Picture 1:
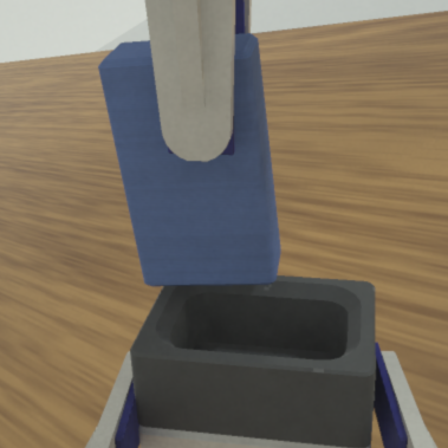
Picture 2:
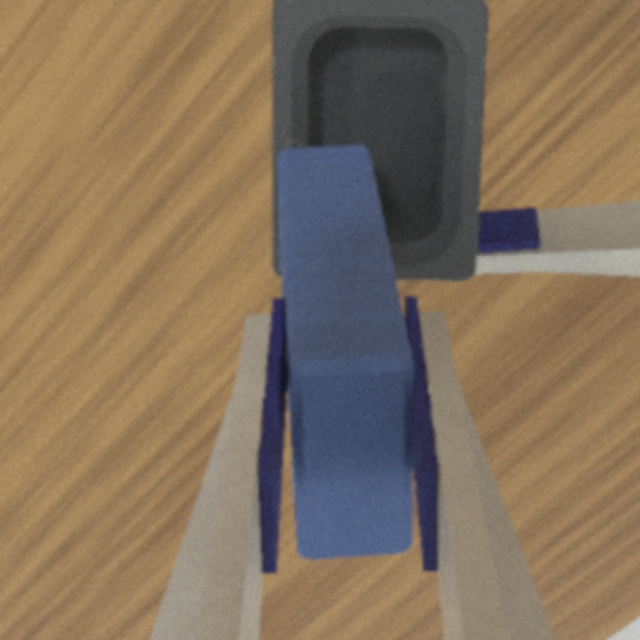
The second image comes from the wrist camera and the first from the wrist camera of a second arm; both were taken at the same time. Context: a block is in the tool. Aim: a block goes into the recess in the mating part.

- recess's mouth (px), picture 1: [260, 314]
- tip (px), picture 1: [214, 270]
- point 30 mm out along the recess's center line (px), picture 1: [257, 139]
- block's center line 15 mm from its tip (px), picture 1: [202, 191]
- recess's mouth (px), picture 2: [377, 144]
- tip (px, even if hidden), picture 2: [324, 226]
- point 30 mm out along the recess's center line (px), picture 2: [388, 274]
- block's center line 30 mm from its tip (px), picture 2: [345, 398]
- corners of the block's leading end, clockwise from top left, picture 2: [284, 152], [360, 148], [362, 296], [289, 300]
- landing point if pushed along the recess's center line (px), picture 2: [324, 210]
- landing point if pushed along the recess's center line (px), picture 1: [215, 289]

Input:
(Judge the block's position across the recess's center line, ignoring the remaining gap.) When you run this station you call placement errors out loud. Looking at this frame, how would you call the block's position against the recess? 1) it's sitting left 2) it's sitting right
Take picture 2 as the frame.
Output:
1

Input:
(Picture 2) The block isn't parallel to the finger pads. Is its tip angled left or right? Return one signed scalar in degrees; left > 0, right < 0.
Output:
4

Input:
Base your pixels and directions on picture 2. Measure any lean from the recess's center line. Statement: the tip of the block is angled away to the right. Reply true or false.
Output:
false

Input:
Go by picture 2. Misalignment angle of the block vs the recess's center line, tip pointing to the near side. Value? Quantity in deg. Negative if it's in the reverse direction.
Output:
5

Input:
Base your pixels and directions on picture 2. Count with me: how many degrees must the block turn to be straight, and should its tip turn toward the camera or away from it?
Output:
5 degrees, away from the camera.

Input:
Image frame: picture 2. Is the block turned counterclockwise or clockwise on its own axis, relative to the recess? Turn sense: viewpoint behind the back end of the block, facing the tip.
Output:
counterclockwise

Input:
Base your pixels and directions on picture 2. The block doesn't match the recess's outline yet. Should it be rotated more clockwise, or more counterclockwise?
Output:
It should be rotated more clockwise.

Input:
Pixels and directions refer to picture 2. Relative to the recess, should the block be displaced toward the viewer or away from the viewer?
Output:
Toward the viewer

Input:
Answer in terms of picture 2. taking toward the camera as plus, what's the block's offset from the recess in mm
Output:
-8 mm

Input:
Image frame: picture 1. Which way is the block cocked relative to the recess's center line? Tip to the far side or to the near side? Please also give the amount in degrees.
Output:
far side, 3°

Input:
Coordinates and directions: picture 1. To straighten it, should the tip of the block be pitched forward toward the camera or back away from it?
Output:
The tip should be pitched forward toward the camera.
